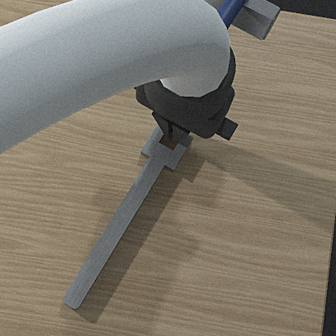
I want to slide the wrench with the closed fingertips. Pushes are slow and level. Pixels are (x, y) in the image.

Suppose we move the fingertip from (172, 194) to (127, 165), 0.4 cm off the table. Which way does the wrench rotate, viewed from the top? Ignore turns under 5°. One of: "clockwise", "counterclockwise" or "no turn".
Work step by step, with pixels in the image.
In the image, it goes mostly left.
The center of mass is at (129, 207).
The push's line passes above the center of mass.
Pushing left, above the center of mass, turns it counterclockwise.
Answer: counterclockwise
